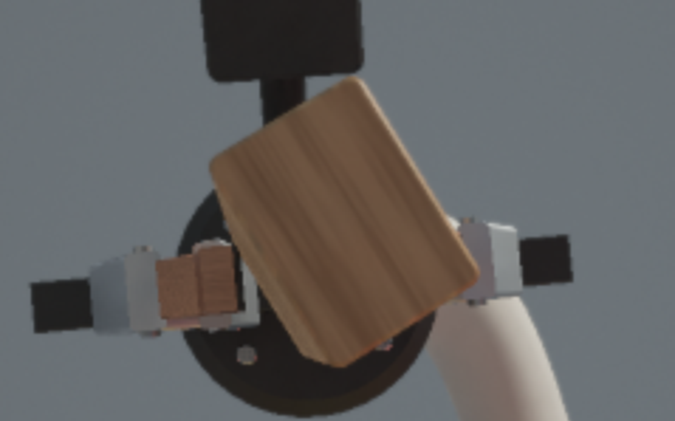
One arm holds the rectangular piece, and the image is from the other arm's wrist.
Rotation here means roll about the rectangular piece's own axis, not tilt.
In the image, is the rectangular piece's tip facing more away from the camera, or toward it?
Toward
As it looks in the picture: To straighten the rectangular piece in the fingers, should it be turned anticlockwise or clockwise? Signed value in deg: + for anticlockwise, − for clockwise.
-26
